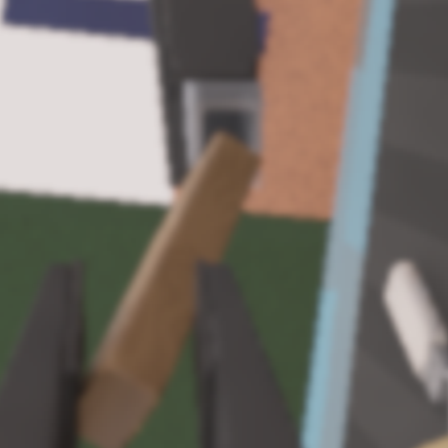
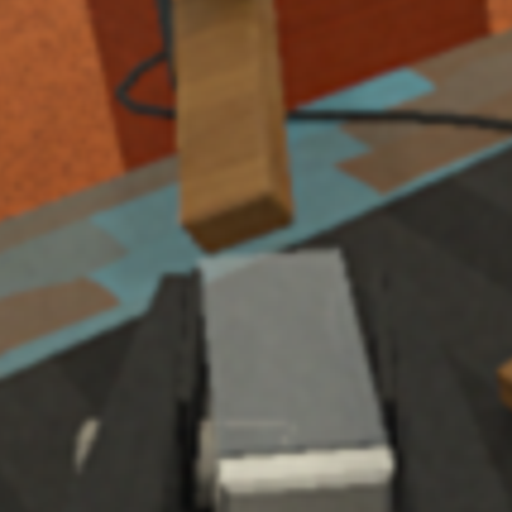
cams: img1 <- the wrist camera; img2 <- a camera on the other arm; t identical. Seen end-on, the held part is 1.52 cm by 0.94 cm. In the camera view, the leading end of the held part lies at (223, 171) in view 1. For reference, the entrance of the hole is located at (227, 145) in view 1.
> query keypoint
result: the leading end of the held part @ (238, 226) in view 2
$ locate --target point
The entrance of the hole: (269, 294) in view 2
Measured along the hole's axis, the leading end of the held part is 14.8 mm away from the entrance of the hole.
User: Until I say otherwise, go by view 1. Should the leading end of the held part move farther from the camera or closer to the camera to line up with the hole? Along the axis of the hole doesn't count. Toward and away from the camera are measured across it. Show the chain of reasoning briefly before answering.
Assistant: View 1: tip at (223, 171), hole at (227, 145)
View 2: tip at (238, 226), hole at (269, 294)
Let g be the gap along the axis, d the offset away from view 1's camera, and s the offset to the right in view 1
s ≈ -1.2 mm
In view 1 it looks 4.6 mm out along the axis: 0.5 g + 0.86 d = 4.6
In view 2 it looks 10.4 mm out along the axis: 0.59 g - 0.21 d - 0.78 s = 10.4
Solving: g = 14.9 mm, d = -3.3 mm
Answer: farther
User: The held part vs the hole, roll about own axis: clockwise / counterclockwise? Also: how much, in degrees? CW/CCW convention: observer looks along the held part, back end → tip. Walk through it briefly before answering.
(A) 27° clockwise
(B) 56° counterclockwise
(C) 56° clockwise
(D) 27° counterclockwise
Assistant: Across its tip, its midline runs from (204, 159) to (243, 183)
Matched to the hole, that would run from (201, 168) to (245, 175)
So it's rolled about 27° clockwise
Answer: A
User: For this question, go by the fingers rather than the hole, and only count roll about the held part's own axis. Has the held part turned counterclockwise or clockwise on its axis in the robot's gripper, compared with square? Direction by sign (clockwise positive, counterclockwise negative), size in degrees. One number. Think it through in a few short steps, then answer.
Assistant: Across its tip, its midline runs from (204, 159) to (243, 183)
Square in the fingers, that would run from (201, 168) to (245, 175)
So it's rolled about 27° clockwise
Answer: 27
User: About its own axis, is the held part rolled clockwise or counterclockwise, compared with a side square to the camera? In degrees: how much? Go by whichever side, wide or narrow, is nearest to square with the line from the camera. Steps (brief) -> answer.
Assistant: Across its tip, its midline runs from (204, 159) to (243, 183)
Square to the camera, that would run from (203, 162) to (244, 181)
So it's rolled about 7° clockwise
Answer: 7° clockwise
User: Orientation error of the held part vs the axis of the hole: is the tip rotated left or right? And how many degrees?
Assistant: 18° right
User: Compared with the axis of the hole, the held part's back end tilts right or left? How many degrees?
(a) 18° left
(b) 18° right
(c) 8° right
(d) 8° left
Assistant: a
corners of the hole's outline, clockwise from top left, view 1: (201, 109), (255, 109), (252, 181), (200, 181)
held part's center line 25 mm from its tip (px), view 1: (186, 251)
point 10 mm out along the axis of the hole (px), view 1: (230, 172)
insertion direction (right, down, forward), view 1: [0.01, -0.46, 0.89]
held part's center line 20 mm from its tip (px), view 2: (231, 125)
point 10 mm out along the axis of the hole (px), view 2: (262, 253)
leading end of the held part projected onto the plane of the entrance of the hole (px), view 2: (246, 286)
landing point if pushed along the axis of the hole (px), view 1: (219, 131)
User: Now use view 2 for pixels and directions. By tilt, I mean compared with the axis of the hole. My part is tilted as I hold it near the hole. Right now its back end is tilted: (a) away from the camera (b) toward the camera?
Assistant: b
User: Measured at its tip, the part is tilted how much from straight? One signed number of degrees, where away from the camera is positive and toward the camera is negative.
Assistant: +17°
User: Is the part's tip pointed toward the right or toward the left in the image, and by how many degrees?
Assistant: Toward the left, 4°
